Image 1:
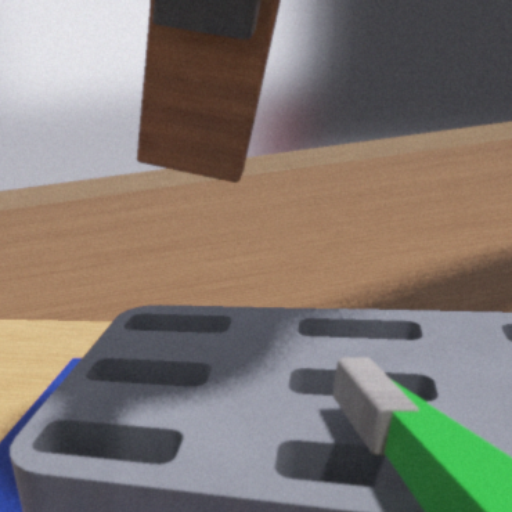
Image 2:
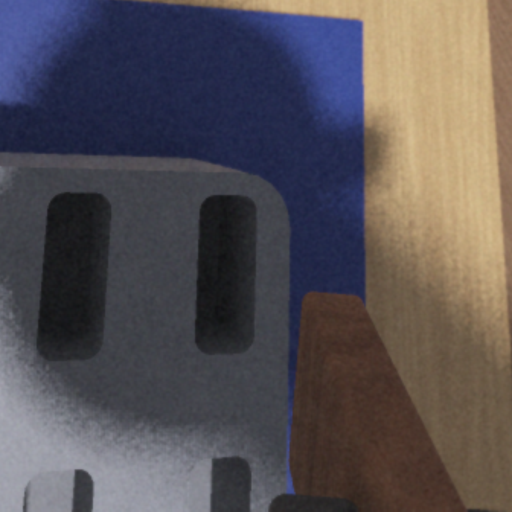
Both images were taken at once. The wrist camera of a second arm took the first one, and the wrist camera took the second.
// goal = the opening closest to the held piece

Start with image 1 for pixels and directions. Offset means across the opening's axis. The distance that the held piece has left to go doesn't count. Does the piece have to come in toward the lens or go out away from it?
out

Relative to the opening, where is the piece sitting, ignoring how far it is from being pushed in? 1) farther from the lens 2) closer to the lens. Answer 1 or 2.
2

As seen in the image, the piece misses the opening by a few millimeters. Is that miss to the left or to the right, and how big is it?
To the right, 6 mm

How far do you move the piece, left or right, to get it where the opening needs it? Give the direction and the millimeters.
6 mm left

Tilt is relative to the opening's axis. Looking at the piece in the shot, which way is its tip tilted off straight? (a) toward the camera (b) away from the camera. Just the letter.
b

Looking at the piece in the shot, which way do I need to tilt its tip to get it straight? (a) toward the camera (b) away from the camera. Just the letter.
a

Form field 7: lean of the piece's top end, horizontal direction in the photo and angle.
Right, 10.2°

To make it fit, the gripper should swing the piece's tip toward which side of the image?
Right
